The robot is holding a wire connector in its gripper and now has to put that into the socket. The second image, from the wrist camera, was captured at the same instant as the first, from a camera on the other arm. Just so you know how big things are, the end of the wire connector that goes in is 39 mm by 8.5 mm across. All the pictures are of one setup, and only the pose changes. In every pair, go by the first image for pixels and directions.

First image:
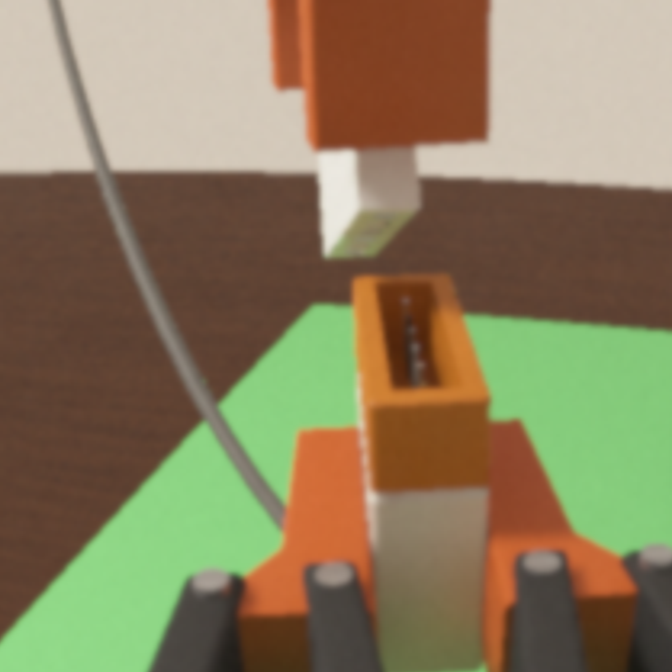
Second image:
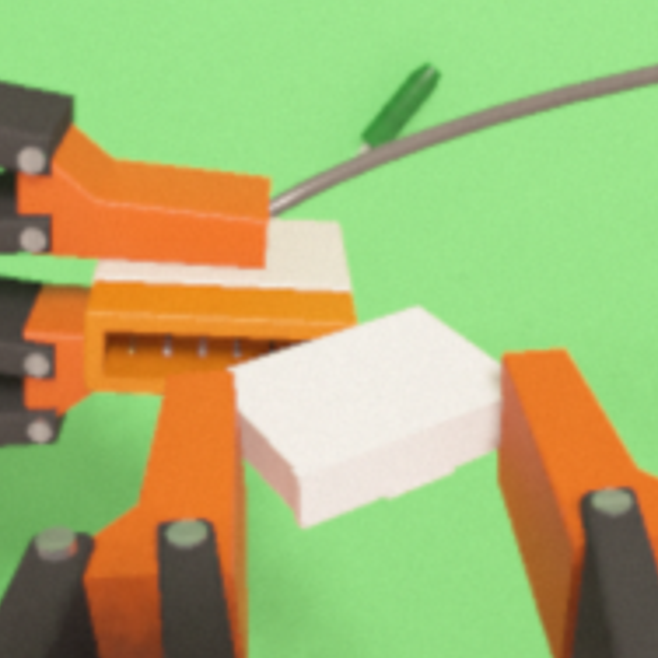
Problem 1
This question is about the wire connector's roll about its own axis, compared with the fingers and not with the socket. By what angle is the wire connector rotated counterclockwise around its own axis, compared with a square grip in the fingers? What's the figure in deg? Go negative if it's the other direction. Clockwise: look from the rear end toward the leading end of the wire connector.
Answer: -1

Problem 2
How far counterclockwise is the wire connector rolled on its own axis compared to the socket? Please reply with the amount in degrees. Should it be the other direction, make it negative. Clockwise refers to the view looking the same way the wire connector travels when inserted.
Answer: 7

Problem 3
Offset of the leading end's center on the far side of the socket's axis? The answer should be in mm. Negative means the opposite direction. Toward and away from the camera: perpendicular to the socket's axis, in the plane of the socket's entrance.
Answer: 15.2

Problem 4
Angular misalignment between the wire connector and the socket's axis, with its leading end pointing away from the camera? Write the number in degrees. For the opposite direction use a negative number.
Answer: -27
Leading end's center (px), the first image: (367, 236)

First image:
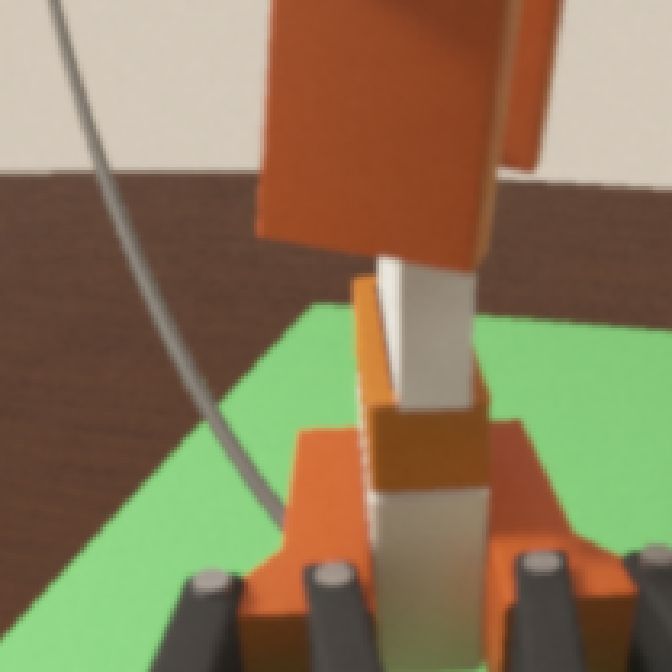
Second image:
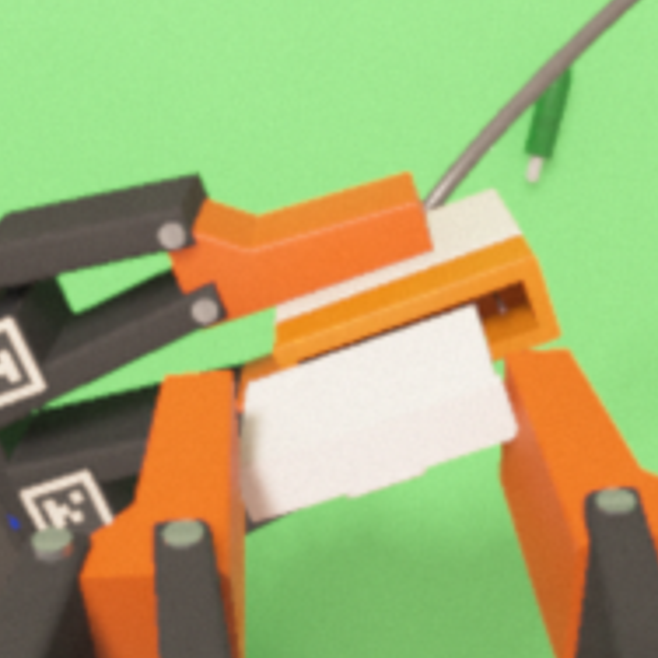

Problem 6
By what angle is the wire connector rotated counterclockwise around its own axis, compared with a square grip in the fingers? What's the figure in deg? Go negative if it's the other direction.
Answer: 18

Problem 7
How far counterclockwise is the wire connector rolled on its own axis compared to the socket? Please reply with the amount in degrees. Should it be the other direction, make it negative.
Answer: 0

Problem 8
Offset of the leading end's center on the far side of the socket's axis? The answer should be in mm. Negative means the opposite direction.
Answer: -8.9

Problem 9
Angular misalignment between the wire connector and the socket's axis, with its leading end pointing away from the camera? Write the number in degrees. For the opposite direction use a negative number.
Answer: 2
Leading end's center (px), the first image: (419, 341)

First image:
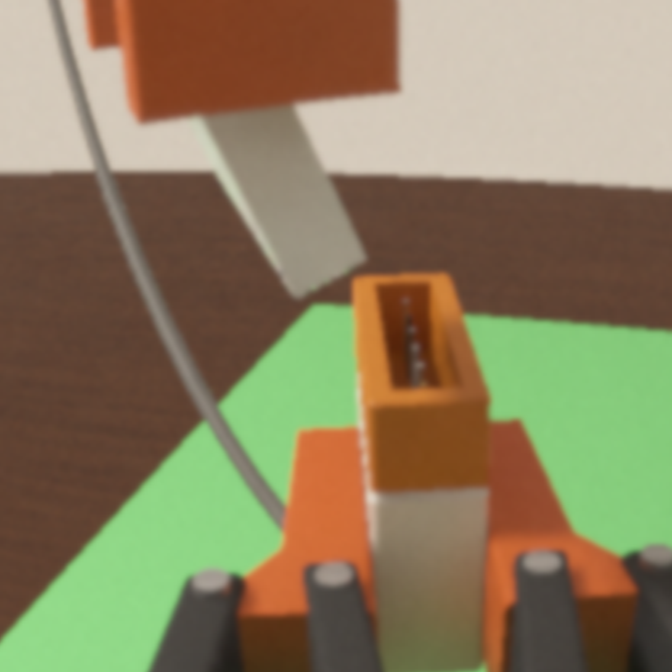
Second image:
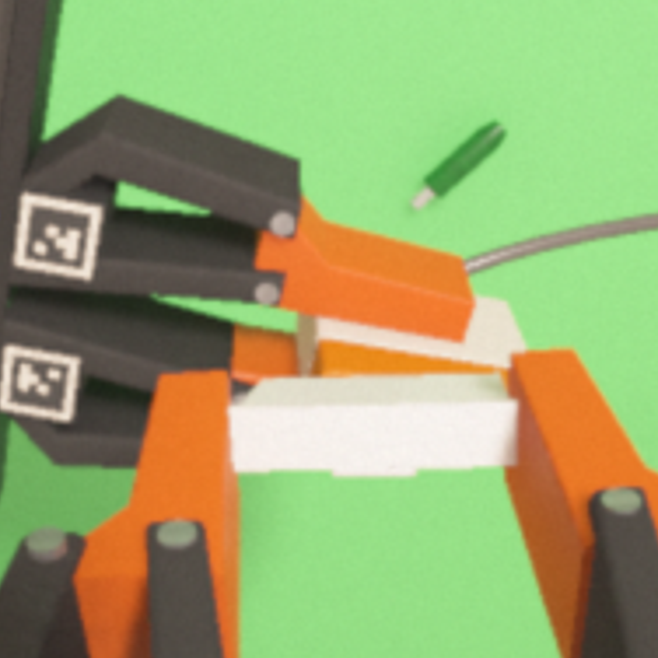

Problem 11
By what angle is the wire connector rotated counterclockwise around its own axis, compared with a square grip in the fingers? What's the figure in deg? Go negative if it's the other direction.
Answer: -1

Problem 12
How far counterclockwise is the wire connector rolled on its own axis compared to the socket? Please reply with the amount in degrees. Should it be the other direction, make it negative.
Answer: 15

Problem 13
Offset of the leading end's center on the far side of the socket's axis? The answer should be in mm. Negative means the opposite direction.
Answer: -17.3

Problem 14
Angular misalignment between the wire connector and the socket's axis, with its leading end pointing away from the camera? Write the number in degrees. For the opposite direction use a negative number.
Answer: 15
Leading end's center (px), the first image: (281, 209)

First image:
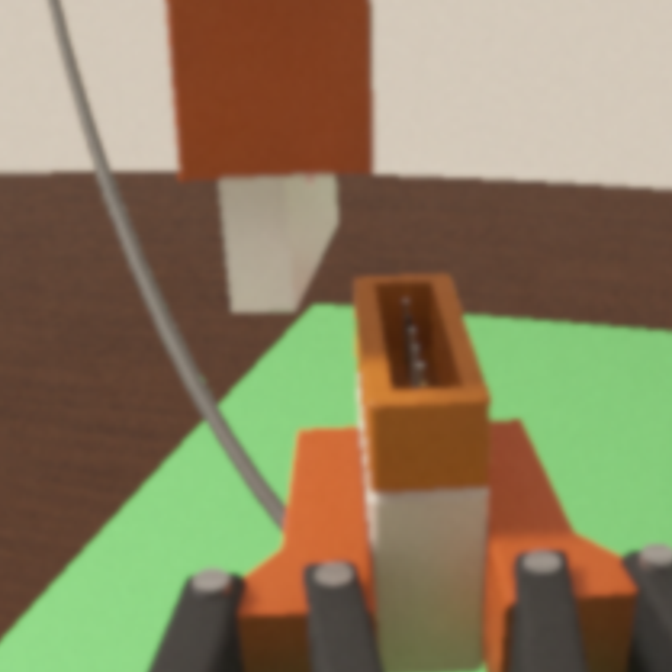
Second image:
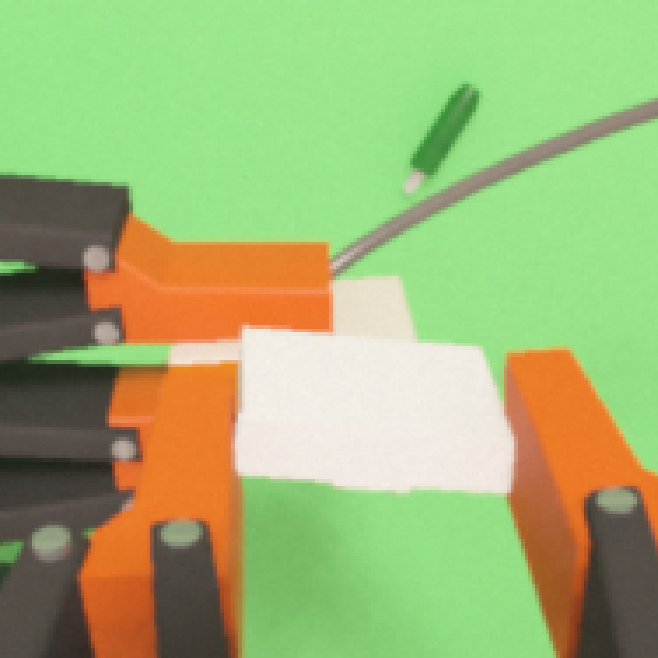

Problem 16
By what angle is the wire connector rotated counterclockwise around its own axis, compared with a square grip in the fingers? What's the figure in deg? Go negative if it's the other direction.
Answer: -10

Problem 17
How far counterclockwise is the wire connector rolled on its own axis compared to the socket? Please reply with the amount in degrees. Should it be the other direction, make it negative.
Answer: -10

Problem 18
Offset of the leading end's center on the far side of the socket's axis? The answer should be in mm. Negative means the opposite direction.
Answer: 10.1

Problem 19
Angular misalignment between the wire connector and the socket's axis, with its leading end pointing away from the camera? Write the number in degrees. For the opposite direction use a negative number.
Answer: 0
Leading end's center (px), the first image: (290, 264)

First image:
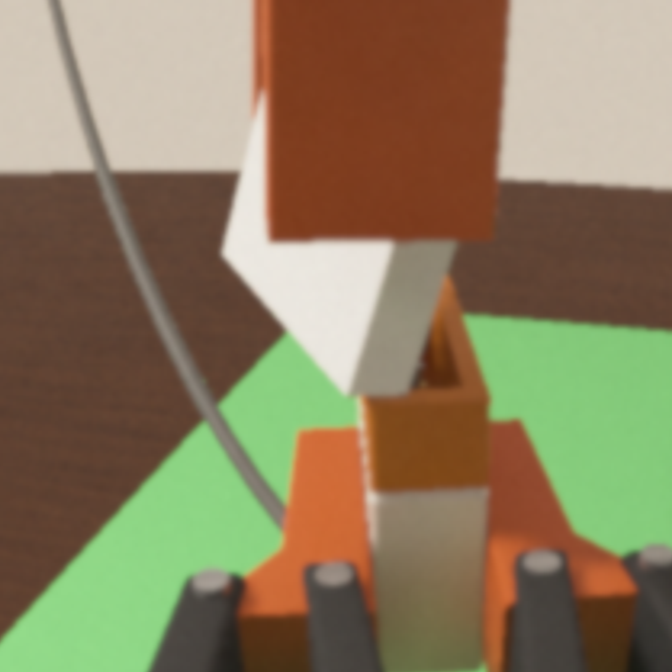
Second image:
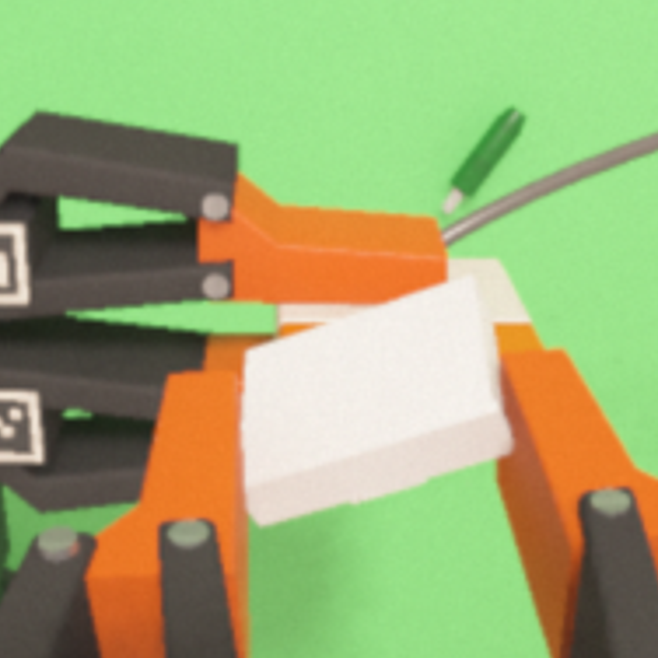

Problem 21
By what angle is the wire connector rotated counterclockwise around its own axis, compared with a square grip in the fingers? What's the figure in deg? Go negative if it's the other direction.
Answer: 23

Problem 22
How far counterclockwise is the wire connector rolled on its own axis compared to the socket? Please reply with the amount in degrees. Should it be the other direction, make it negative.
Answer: 26

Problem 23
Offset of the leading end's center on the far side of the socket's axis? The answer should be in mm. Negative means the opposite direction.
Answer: -10.0

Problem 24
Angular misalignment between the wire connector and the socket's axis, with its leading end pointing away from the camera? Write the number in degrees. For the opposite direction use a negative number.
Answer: 2
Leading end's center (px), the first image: (306, 319)

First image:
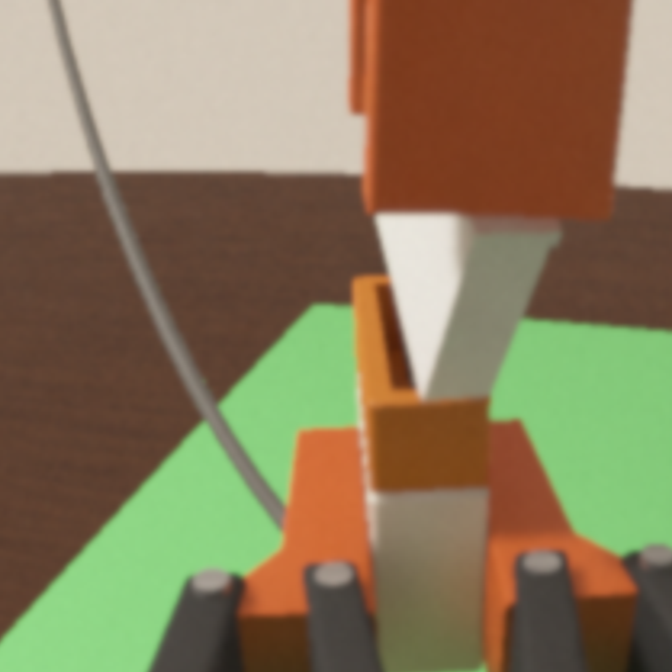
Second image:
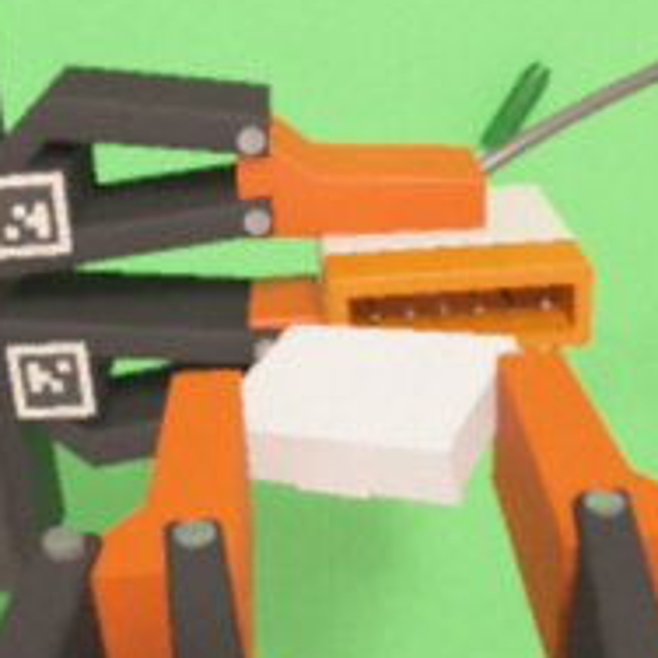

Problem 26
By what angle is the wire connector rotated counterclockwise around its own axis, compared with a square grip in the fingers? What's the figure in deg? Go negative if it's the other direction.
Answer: 11

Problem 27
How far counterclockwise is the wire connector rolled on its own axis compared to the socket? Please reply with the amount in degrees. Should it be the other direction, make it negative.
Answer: 9

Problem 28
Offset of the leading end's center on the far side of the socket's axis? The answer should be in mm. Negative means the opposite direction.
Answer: -11.6

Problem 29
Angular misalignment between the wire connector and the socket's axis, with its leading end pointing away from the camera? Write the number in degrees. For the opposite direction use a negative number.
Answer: 30
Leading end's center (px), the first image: (422, 273)
